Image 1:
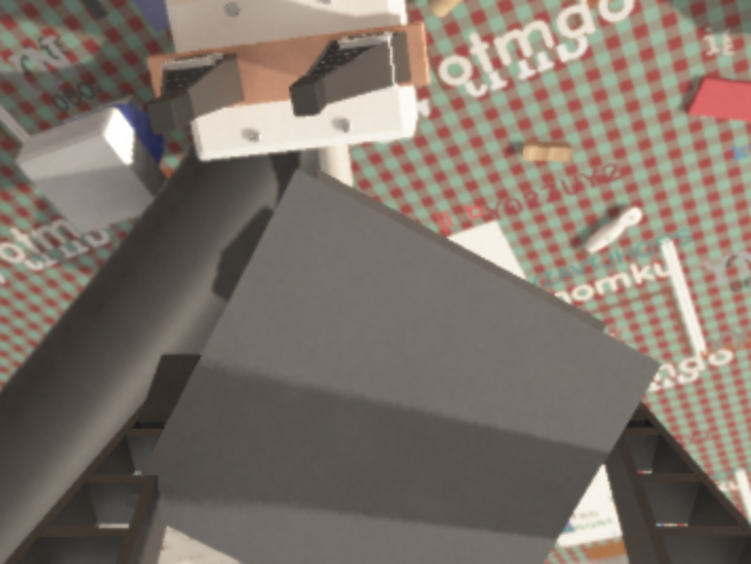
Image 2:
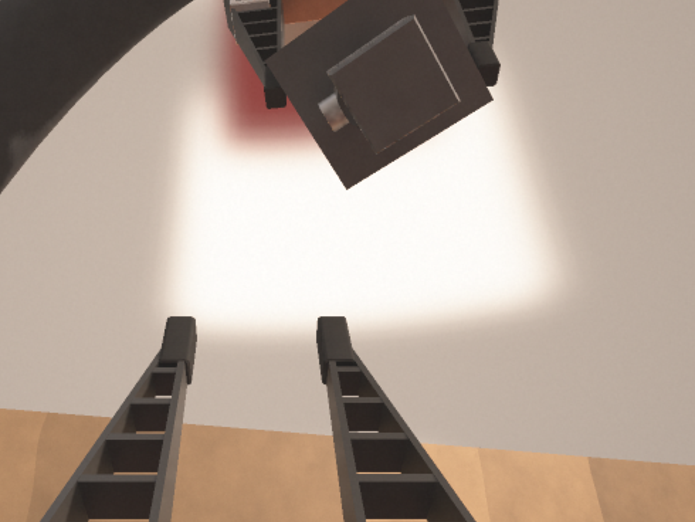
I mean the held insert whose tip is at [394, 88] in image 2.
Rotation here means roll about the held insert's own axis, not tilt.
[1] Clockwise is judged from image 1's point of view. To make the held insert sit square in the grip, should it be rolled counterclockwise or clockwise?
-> Counterclockwise
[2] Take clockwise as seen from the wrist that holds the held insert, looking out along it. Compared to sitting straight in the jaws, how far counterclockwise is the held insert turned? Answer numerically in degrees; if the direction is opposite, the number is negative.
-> -28.3
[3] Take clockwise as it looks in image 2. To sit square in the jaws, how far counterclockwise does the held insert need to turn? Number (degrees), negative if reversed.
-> -28.3
